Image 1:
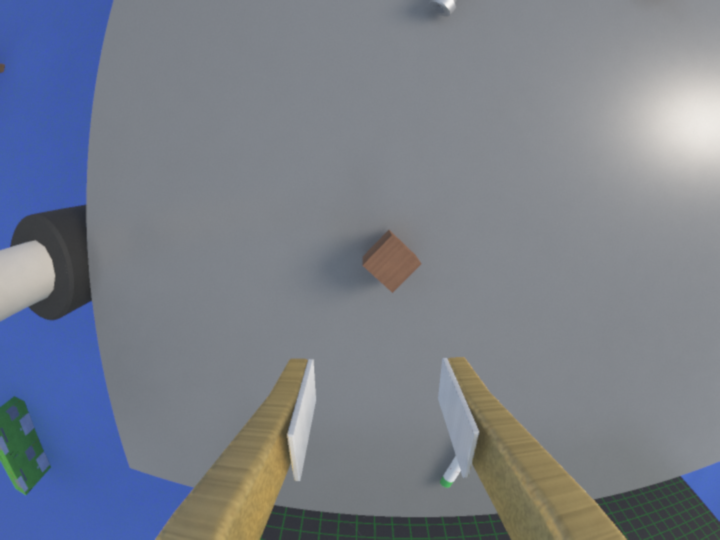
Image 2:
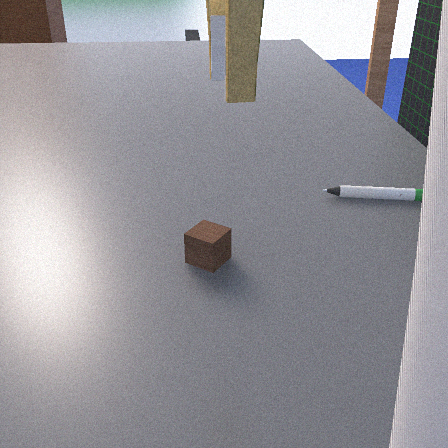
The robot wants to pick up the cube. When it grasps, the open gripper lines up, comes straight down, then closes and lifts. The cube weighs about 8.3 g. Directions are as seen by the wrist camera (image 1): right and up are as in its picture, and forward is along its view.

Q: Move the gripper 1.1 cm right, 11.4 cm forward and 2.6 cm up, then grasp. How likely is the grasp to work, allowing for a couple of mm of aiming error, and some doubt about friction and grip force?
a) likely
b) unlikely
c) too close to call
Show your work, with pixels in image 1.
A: Open fingertips: (354, 284) and (418, 284)
Their height above the table: 0.8 cm
Way in: clear.
The fingers overlap it by 1.6 cm from their tips.
They meet a corner or a slope.
That's too steep for friction to hold.
Answer: b
